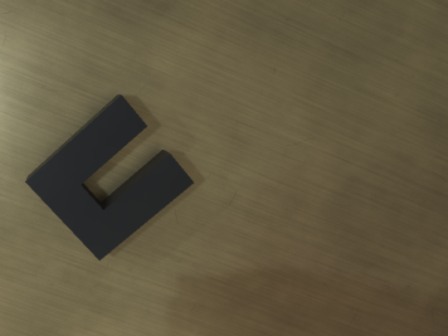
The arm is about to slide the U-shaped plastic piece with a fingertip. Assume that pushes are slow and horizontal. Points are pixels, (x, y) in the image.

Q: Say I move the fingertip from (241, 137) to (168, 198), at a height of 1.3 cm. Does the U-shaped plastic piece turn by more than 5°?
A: Yes.
